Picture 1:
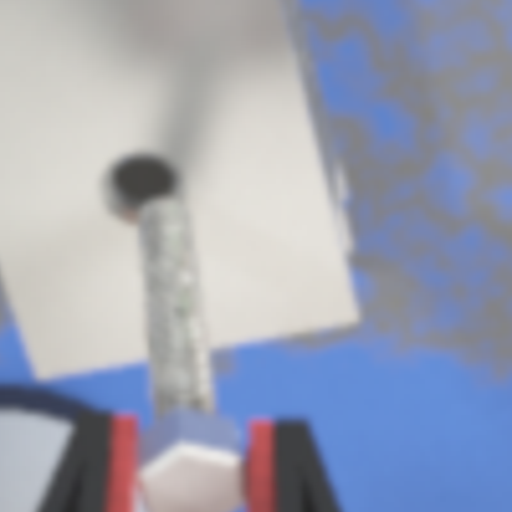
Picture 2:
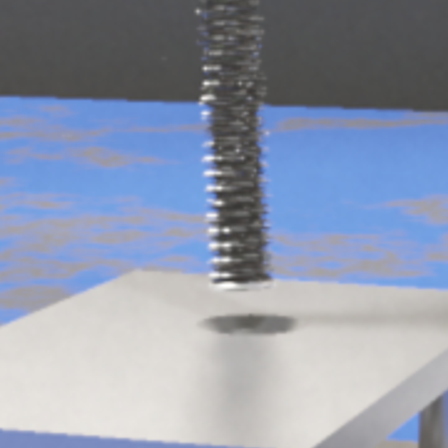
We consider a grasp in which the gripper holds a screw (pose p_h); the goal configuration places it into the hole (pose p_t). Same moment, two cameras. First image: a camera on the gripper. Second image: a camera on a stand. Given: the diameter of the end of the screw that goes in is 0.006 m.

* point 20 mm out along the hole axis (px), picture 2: (254, 91)
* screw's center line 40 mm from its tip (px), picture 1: (190, 465)
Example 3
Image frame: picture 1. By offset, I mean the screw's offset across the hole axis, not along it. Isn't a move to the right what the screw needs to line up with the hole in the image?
No
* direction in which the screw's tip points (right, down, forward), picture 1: [-0.01, -0.52, 0.85]
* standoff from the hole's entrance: 3 mm
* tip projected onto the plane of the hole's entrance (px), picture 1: (165, 207)
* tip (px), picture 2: (242, 287)
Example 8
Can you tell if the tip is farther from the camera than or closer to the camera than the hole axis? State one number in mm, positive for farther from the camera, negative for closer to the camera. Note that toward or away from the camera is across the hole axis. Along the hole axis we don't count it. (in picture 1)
2
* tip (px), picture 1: (164, 219)
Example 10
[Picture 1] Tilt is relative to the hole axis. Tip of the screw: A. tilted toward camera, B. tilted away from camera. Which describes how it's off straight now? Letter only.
A
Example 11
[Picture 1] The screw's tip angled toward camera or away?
toward
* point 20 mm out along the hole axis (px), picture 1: (133, 290)
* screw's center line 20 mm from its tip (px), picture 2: (231, 57)
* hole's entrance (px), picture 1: (142, 189)
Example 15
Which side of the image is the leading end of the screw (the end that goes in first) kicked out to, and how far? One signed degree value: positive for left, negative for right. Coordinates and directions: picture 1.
5°
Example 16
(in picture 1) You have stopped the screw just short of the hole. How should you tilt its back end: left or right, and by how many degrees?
Left, 5°
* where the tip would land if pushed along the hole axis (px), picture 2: (242, 317)
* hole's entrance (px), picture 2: (252, 324)
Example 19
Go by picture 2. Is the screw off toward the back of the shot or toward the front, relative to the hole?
Toward the back
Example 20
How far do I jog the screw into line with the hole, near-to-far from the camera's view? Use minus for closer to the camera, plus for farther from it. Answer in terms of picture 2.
-3 mm
